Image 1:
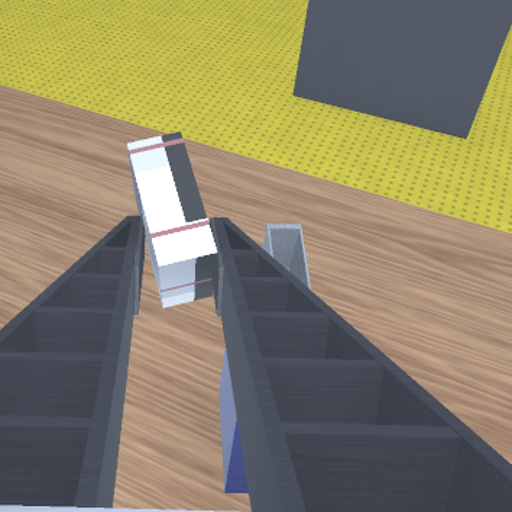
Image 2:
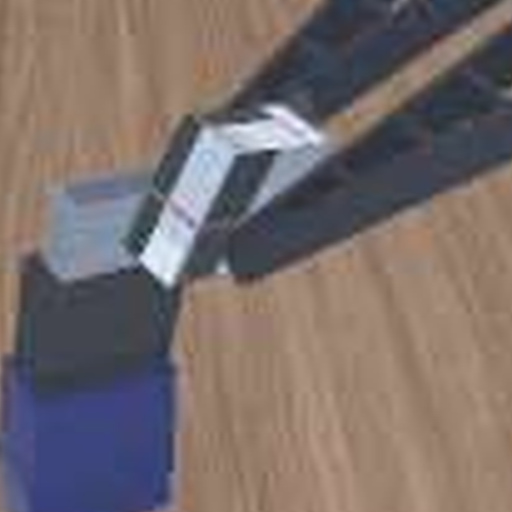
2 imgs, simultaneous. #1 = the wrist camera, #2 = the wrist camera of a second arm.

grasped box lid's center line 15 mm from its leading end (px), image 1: [171, 222]
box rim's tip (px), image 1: [289, 264]
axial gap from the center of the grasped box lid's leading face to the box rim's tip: 4.6 mm
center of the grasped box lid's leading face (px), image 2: [196, 254]

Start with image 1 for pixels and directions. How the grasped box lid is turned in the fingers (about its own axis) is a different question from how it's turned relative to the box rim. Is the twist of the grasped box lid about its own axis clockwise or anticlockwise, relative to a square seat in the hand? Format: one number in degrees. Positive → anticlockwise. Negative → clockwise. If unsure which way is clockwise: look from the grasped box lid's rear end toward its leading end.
15
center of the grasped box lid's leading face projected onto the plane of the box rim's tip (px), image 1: [172, 258]
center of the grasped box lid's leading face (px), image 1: [172, 247]

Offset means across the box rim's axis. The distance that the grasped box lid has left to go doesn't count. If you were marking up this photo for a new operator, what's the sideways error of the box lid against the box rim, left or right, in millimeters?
Left, 30.7 mm

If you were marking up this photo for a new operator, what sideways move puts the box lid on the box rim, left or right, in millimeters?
Right, 30.7 mm

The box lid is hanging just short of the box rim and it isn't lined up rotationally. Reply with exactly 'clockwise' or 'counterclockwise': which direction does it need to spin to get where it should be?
clockwise

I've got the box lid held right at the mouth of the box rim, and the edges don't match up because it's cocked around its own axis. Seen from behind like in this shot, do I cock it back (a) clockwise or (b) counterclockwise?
a
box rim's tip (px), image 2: [118, 186]
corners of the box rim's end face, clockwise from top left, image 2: [49, 186], [162, 163], [185, 186], [70, 211]
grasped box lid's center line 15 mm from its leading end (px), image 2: [229, 189]
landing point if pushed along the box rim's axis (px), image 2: [192, 273]
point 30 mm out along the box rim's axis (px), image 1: [311, 184]
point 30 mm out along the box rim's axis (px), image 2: [139, 60]

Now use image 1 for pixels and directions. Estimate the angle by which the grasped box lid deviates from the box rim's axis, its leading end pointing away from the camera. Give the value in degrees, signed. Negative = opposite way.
15

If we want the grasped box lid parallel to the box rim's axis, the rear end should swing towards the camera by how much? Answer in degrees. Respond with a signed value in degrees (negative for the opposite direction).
-15
